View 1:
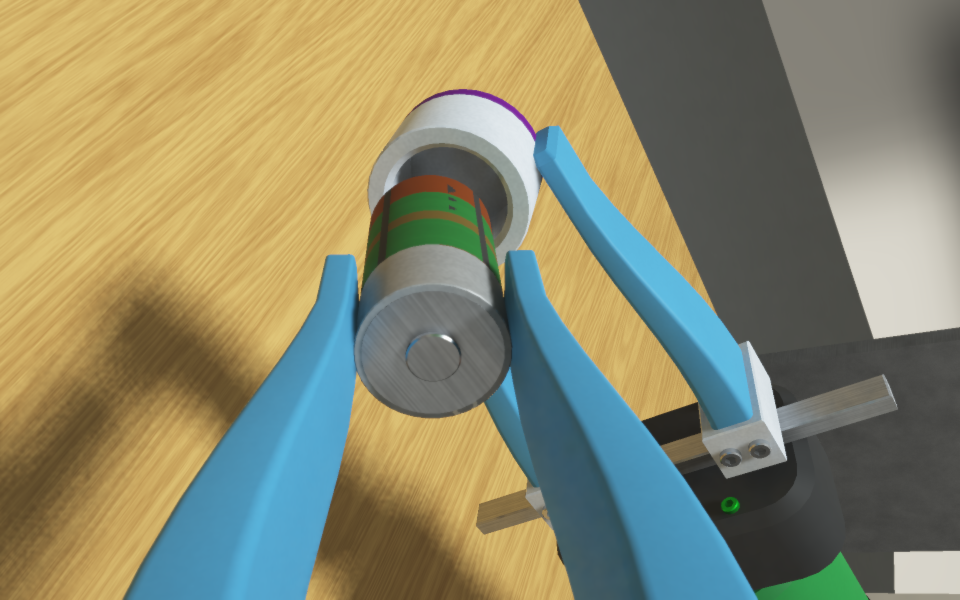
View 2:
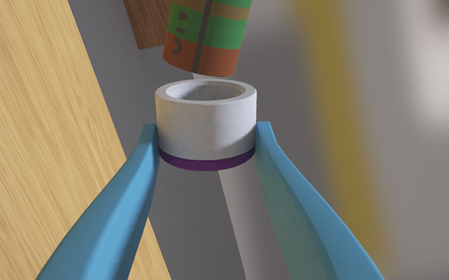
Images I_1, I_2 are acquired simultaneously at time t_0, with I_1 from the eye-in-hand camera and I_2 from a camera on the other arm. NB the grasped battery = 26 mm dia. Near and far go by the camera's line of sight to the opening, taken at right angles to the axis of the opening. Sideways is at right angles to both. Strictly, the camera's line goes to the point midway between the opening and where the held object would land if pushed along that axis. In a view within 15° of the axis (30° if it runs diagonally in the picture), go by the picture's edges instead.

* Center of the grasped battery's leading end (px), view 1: (430, 232)
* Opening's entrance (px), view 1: (447, 205)
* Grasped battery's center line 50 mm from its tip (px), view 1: (433, 354)
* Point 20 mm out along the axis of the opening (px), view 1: (427, 248)
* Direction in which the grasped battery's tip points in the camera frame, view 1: [-0.06, -0.47, 0.88]
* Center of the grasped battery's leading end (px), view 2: (198, 64)
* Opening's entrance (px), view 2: (205, 89)
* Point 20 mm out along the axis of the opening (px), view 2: (204, 34)
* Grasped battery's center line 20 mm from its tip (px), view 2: (210, 7)
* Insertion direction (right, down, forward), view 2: [0.01, 0.93, 0.37]
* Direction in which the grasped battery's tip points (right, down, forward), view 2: [-0.24, 0.88, 0.40]
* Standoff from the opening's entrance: 9.4 mm
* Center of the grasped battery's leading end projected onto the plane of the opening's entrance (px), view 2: (199, 90)
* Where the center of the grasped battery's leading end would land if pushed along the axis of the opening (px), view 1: (439, 212)

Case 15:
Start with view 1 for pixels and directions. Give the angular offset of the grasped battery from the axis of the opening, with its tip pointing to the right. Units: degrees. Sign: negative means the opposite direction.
-11

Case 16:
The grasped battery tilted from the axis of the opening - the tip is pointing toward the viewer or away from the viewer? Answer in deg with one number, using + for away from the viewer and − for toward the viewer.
10

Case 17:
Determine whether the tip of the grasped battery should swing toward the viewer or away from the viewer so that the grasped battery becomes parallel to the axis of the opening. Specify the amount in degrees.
Toward, 10 degrees

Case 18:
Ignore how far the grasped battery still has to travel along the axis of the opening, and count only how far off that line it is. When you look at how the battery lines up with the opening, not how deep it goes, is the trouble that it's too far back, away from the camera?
Yes

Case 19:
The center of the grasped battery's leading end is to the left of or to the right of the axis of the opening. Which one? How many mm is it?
Left, 0.9 mm

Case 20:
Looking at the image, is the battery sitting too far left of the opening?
Yes

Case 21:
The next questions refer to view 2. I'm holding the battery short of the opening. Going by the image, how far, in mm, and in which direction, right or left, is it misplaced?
2.5 mm, left

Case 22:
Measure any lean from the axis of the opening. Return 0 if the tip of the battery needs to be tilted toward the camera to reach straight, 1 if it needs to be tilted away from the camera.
0

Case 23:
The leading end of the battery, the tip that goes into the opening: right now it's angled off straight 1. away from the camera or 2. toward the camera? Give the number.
1
